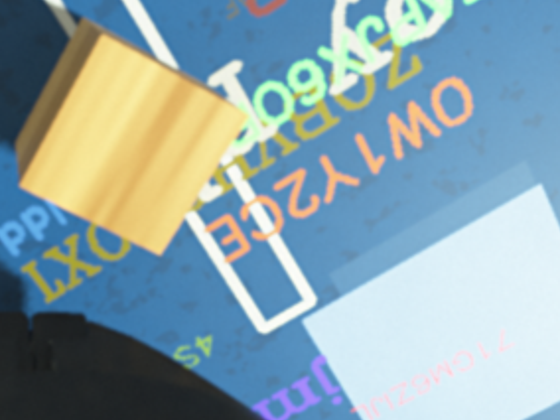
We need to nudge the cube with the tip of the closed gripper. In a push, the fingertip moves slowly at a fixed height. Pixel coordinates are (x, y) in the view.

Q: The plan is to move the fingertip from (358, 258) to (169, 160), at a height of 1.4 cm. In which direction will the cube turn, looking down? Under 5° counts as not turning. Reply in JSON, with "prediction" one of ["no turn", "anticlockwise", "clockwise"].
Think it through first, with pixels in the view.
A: In the view, it goes mostly left.
The center of mass is at (119, 130). Projected to the push's height, it's at (124, 137).
The push's line passes through the center of mass.
Pushing left, through the center of mass, slides it with almost no turn.
Answer: {"prediction": "no turn"}
